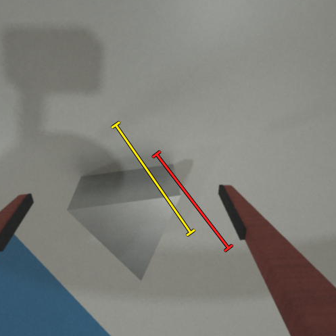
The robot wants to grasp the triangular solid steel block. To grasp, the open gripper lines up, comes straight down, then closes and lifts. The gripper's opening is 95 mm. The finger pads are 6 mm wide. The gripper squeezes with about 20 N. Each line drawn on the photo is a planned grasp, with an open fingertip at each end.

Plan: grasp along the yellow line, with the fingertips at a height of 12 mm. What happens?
It slips out of the fingers as they lift.
